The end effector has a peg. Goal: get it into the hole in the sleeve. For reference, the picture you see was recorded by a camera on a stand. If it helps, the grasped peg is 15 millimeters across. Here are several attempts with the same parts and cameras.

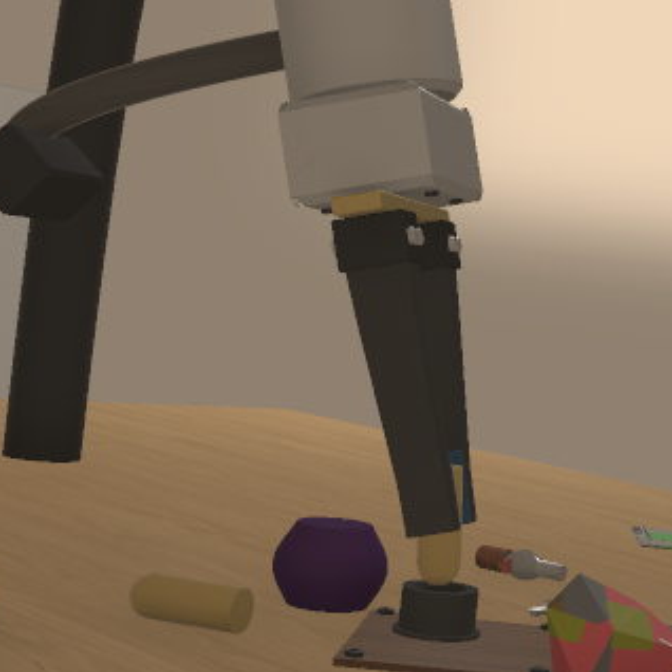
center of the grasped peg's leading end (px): (438, 584)
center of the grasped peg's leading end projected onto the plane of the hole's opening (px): (438, 585)

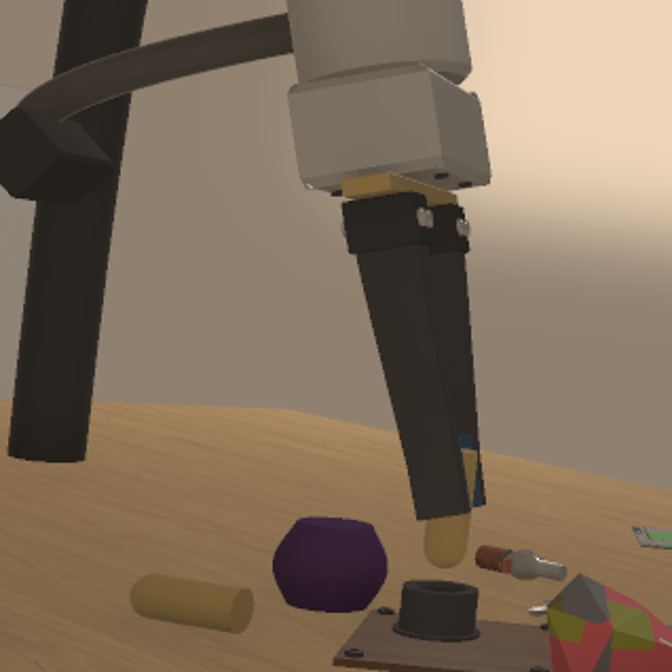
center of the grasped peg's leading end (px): (443, 568)
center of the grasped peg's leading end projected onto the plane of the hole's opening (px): (440, 586)

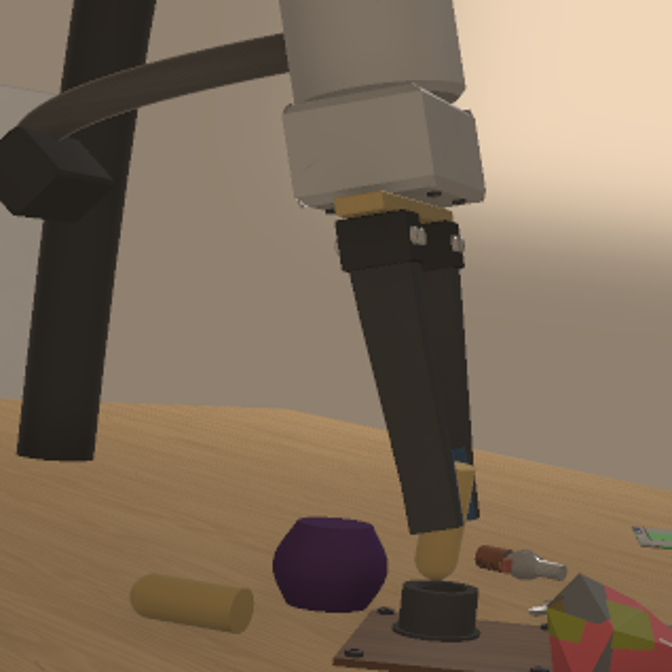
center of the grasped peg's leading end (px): (432, 579)
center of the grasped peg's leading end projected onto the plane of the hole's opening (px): (432, 581)

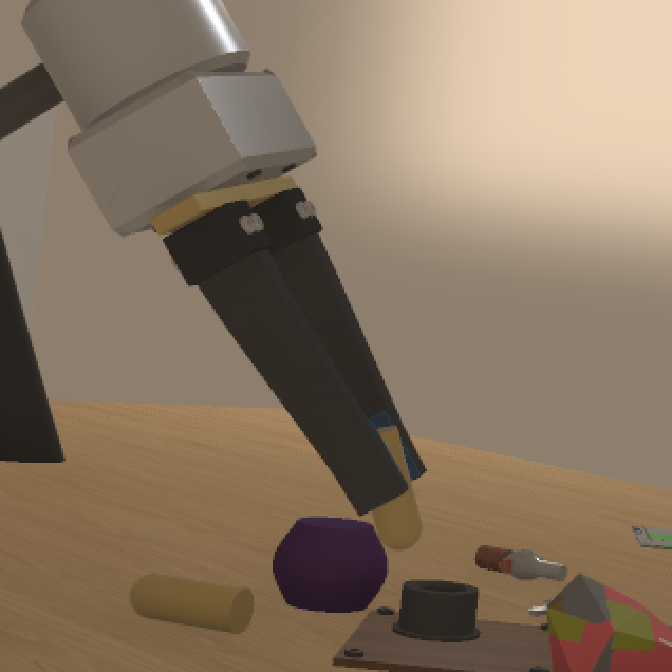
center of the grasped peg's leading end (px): (405, 548)
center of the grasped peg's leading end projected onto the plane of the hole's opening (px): (400, 588)

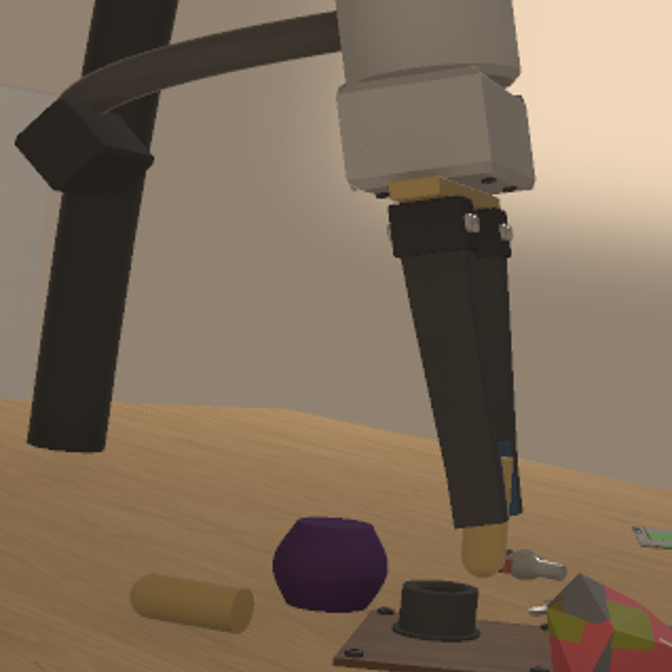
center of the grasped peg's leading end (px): (481, 577)
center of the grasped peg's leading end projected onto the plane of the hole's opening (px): (480, 594)

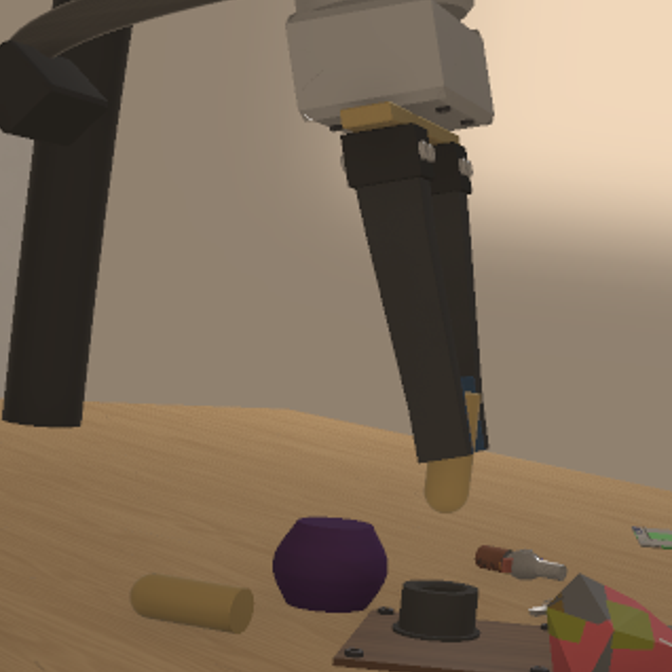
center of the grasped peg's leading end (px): (444, 513)
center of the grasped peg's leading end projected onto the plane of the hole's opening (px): (435, 593)

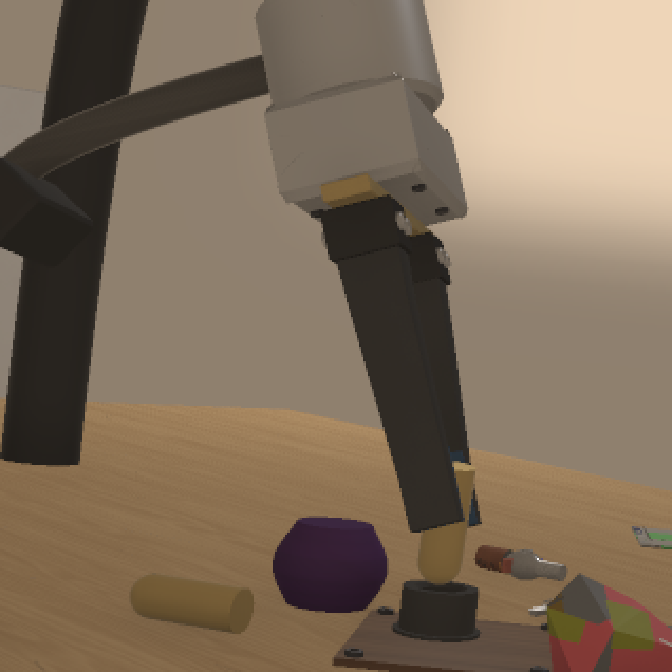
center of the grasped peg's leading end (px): (436, 583)
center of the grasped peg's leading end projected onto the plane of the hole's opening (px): (436, 589)
